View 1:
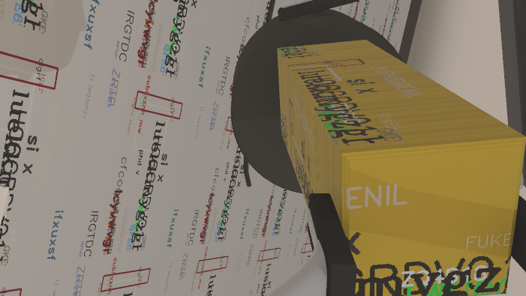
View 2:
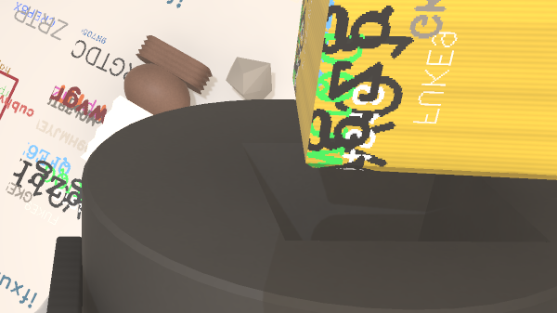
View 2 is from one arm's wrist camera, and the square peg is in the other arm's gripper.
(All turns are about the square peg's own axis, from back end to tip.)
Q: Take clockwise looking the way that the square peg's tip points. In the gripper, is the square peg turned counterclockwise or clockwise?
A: Counterclockwise
